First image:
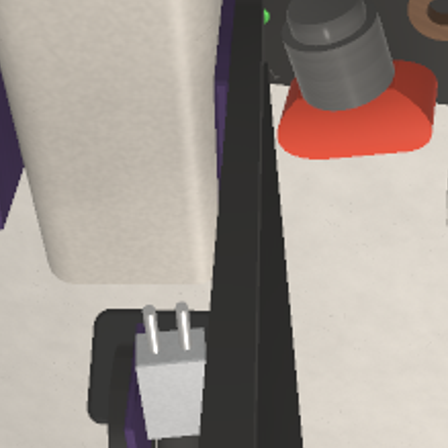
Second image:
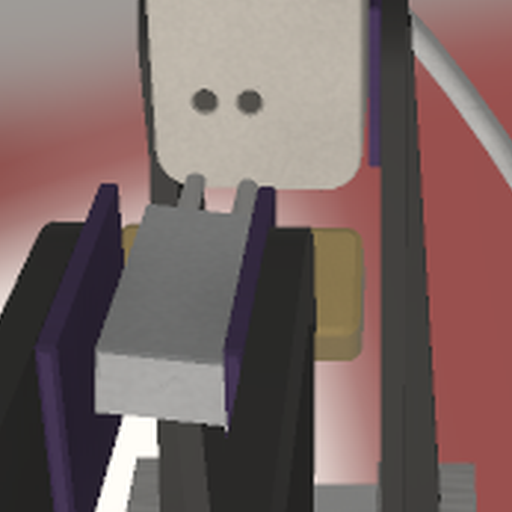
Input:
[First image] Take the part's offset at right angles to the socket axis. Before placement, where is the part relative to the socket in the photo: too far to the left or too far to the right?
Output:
It's too far to the left.
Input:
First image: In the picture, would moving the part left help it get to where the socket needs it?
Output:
No
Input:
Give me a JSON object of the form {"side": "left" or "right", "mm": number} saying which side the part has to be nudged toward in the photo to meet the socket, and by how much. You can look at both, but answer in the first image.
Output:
{"side": "right", "mm": 2.2}
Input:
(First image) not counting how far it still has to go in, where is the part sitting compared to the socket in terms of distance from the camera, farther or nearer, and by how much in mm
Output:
farther, 4.0 mm
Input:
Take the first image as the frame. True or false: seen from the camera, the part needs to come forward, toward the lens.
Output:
True
